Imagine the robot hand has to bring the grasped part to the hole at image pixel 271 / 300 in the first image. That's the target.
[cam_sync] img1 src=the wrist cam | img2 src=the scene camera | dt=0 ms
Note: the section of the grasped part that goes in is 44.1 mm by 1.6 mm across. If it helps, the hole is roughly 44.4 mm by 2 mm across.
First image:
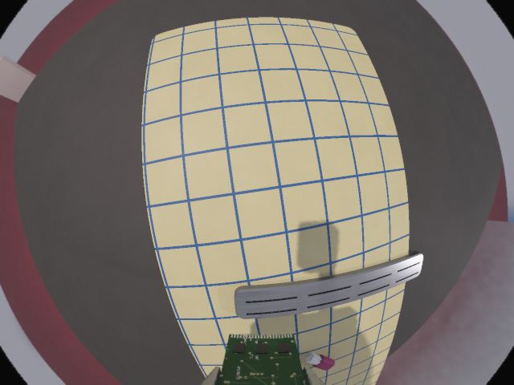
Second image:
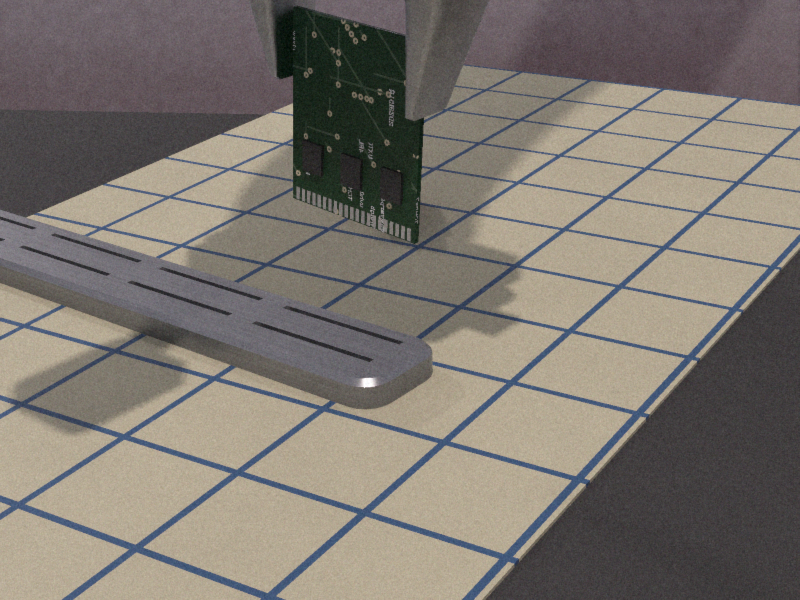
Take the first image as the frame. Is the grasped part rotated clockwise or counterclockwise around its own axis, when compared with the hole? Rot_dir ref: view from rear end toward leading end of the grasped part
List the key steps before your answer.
Across its leading end, its midline runs from [229, 334] to [293, 334]
Matched to the hole, that would run from [230, 335] to [293, 333]
So it's rolled about 2° clockwise
Answer: clockwise

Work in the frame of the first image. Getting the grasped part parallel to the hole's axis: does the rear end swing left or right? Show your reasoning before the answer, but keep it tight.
Leading end at [261, 335]
30 mm back along its center line: [261, 367]
If it were straight, that would be at [266, 367]
The difference has a component of 4.4 px left
At about 1.79 px/mm, that's 4.4 / 1.79 = 2.5 mm
Its rear end leans asin(2.5 / 30) = 5° that way, so its leading end points right
Answer: right

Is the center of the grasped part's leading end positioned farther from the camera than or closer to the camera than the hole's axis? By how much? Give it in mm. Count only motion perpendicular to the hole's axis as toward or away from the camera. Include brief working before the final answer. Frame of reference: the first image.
The first image: leading end at [261, 335], hole at [271, 300]
The second image: leading end at [353, 219], hole at [310, 340]
Let g be the gap along the axis, d the offset away from the first image's camera, and s the offset to the right in the first image
s ≈ -13.3 mm
In the first image it looks 23.7 mm out along the axis: 0.55 g + 0.83 d + 0.06 s = 23.7
In the second image it looks 31.9 mm out along the axis: 0.9 g + 0.35 d + 0.25 s = 31.9
Solving: g = 37.3 mm, d = 4.8 mm
Answer: 4.8 mm farther

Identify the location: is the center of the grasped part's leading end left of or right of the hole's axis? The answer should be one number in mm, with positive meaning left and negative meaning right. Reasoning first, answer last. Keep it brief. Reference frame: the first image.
Leading end at [261, 335], hole at [271, 300]
Gap along the axis ≈ 37.1 mm
Pushed straight in, it lands at [257, 307]
Its miss has a component of 15.6 px left
Scale that way ≈ 1.18 px/mm
Offset = 15.6 / 1.18 = 13.2 mm
Answer: 13.2
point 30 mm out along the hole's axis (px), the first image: [277, 321]
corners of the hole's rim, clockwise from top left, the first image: [245, 301], [297, 296], [297, 298], [245, 303]
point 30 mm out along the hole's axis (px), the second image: [304, 242]
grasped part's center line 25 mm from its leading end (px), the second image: [355, 132]
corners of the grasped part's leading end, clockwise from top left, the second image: [293, 198], [297, 197], [417, 242], [413, 244]
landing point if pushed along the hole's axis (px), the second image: [359, 343]

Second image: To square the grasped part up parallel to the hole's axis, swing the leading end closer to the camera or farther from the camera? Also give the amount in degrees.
3° closer
